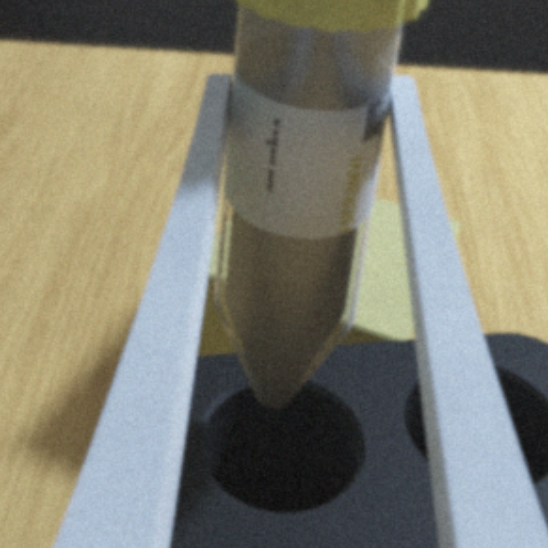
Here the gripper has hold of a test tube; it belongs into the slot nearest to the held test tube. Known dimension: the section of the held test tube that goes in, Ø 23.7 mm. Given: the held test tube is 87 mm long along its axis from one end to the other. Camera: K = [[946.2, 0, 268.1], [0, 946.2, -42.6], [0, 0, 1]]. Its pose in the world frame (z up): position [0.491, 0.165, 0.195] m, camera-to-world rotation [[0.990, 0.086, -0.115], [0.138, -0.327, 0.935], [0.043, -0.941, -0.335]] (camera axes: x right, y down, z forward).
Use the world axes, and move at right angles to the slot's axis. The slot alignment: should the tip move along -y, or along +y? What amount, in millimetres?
-y, 3.7 mm

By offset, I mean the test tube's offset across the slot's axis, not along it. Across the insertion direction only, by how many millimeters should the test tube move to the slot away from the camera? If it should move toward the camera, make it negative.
-3.9 mm

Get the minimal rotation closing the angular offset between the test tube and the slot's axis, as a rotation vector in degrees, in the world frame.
[-2, -3, 0]

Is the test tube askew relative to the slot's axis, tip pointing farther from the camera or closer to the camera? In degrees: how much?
Farther, 2.3 degrees

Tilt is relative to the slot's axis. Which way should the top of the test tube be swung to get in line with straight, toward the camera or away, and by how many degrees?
Away from the camera, 2.3°

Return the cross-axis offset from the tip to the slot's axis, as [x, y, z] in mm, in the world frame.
[2.1, -3.7, 0.0]

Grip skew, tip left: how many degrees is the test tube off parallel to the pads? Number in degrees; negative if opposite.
+5.5

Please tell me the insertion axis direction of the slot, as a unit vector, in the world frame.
[0.00, 0.00, -1.00]

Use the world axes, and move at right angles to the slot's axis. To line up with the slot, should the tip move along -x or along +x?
+x

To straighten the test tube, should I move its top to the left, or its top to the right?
Top to the left

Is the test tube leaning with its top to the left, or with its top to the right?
Top to the right

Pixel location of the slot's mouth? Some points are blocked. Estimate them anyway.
(281, 439)

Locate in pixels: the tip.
(273, 395)

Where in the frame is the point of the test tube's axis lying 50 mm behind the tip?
(303, 153)

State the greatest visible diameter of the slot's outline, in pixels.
159 px

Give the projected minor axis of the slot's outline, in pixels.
128 px

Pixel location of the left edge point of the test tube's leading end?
(256, 393)

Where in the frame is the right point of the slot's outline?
(360, 445)

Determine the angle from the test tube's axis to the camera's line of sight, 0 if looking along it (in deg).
43.4 degrees

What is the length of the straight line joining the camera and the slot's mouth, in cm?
18.3 cm

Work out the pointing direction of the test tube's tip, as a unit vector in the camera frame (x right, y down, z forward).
[-0.09, 0.92, 0.37]

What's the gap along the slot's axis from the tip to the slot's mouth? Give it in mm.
5.7 mm

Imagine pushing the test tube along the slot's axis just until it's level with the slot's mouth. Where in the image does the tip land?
(272, 420)
